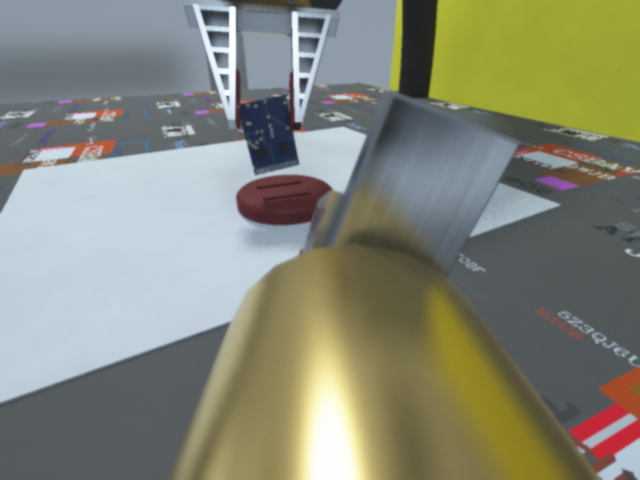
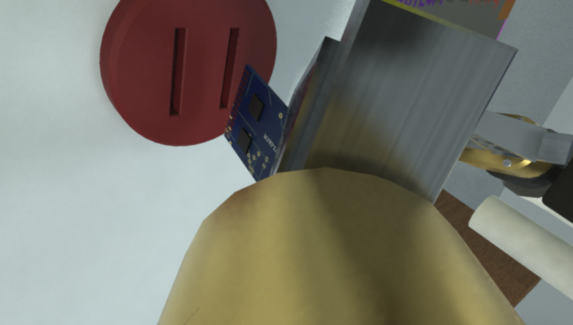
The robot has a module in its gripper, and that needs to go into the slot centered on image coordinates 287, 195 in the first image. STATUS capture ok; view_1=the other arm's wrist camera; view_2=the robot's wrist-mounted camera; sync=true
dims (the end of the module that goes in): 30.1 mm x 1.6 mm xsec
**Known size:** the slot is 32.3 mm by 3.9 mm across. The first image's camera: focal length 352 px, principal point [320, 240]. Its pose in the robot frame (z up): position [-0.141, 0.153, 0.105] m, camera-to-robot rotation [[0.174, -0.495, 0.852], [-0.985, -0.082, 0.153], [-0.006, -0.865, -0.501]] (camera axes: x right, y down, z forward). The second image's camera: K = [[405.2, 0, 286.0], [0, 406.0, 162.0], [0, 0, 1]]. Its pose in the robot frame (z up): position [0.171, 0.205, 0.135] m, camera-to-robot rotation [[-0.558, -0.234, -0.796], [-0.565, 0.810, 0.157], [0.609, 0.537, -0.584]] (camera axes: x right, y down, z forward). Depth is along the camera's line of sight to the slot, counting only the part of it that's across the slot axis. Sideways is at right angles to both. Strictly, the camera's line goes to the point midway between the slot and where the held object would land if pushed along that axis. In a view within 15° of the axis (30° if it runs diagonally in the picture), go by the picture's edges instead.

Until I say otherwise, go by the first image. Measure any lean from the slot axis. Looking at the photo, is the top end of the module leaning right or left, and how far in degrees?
Left, 9°
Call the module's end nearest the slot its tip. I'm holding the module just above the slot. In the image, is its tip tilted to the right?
Yes
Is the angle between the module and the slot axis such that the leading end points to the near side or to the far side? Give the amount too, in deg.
near side, 2 deg
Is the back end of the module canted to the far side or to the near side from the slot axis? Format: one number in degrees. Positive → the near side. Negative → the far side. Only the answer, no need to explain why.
-2
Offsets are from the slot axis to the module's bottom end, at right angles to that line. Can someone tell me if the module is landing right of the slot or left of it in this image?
It's landing left of it.
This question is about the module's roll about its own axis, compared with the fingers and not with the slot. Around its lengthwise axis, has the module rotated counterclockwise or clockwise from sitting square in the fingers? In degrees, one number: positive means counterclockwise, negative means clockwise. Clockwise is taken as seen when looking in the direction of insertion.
9
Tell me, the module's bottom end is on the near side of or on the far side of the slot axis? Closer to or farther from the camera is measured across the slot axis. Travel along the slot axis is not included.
far side
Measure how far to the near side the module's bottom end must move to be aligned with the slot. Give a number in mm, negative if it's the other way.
5.6
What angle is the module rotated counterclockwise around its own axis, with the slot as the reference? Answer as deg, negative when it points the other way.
-3
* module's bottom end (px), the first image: [277, 170]
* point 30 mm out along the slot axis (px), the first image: [285, 151]
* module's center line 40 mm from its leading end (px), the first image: [263, 106]
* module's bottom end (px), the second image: [235, 101]
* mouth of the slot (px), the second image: [229, 70]
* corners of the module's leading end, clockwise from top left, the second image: [245, 63], [249, 64], [227, 134], [223, 135]
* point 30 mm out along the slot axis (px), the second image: [276, 106]
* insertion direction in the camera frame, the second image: [-0.61, -0.54, 0.58]
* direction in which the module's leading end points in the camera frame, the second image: [-0.52, -0.66, 0.55]
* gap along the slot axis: 16.2 mm
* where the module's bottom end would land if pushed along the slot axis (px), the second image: [212, 82]
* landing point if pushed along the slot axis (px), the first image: [279, 193]
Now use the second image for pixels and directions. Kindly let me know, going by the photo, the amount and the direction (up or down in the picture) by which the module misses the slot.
Down, 7.3 mm
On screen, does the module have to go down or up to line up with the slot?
Up
